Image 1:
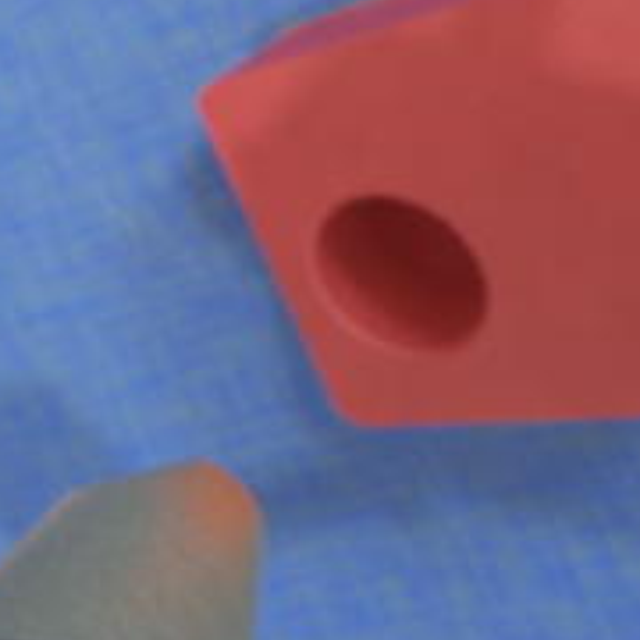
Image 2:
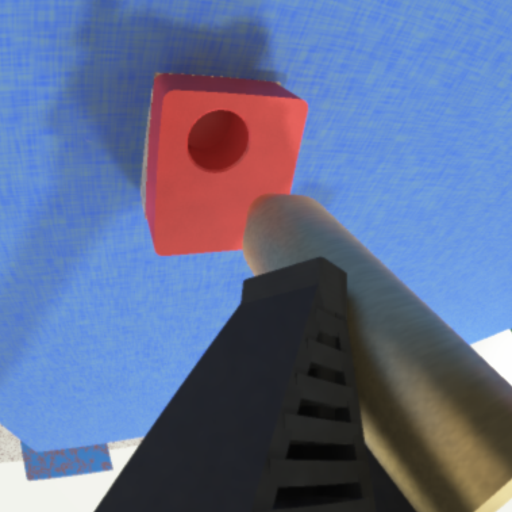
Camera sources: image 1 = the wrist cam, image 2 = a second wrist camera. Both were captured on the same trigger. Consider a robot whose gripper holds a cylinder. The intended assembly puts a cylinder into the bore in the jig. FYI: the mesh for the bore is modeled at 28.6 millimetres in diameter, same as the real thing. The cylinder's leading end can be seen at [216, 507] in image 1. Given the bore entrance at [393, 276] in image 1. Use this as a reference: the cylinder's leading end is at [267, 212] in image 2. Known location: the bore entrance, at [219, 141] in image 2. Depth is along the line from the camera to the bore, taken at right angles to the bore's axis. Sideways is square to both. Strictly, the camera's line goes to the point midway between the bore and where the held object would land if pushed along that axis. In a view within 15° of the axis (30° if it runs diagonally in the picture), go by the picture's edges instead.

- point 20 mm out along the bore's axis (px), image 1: [346, 332]
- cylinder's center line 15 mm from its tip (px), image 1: [152, 583]
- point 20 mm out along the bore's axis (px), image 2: [231, 158]
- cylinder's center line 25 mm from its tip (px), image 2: [300, 253]
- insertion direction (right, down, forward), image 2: [-0.51, -0.51, 0.70]
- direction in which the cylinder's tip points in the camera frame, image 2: [-0.51, -0.47, 0.72]
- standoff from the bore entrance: 64.6 mm
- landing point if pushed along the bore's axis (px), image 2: [216, 142]
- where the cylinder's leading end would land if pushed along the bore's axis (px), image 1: [399, 281]

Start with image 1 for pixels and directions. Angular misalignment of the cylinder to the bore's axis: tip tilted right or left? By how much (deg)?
0.8 deg right

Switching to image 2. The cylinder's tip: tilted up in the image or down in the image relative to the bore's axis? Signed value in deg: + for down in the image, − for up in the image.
2.4

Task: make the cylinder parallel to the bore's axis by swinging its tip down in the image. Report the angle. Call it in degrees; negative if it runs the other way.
-2.4
